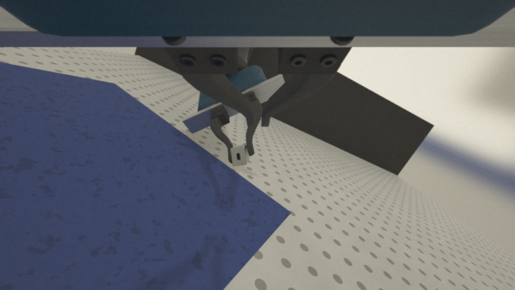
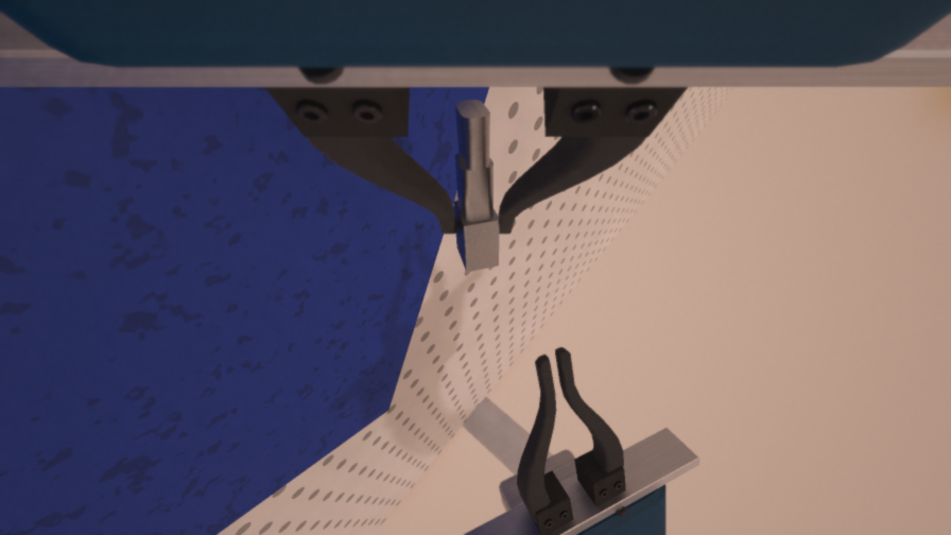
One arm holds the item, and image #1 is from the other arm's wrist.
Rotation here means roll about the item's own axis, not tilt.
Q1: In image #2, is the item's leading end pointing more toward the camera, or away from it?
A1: Away

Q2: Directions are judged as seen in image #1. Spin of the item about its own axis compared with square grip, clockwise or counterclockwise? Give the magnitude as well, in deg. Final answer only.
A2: Clockwise, 15°
